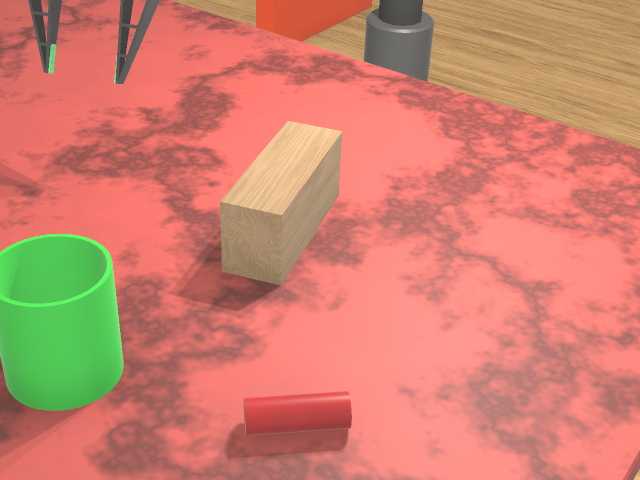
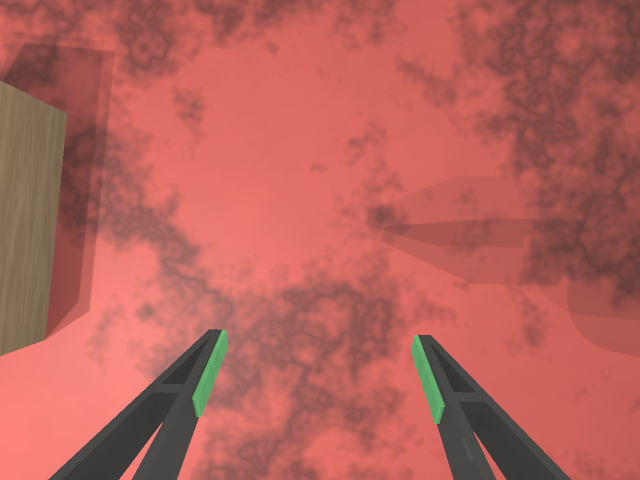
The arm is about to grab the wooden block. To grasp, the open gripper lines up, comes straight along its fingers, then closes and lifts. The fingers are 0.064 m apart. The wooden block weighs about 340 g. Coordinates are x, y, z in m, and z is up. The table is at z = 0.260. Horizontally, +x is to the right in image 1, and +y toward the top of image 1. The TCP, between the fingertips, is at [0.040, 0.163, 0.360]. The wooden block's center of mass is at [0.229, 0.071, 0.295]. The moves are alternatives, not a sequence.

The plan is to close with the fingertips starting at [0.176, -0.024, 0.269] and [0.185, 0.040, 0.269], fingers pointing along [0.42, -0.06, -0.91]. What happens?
It slips out as the fingers close.

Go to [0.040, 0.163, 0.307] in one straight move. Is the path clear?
Yes

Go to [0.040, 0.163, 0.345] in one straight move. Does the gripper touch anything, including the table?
No

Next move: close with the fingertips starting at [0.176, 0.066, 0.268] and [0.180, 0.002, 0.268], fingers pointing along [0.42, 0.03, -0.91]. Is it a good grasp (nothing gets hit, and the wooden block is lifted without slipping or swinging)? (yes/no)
no

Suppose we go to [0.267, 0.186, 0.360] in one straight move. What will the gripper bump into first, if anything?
Nothing

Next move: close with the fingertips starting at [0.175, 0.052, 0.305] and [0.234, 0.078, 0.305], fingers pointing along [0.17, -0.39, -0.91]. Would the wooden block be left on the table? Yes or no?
Yes

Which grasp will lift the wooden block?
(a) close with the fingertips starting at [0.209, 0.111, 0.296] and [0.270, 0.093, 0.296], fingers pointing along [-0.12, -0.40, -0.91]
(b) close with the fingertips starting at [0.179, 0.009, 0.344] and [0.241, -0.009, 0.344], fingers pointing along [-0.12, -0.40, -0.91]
(a)

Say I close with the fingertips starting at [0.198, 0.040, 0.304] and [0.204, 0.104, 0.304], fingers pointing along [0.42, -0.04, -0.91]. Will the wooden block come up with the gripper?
No.

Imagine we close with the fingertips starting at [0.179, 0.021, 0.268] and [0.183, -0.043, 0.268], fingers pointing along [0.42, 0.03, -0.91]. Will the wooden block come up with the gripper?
No

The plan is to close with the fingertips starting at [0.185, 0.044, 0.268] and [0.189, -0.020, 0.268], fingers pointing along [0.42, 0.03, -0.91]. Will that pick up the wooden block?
No
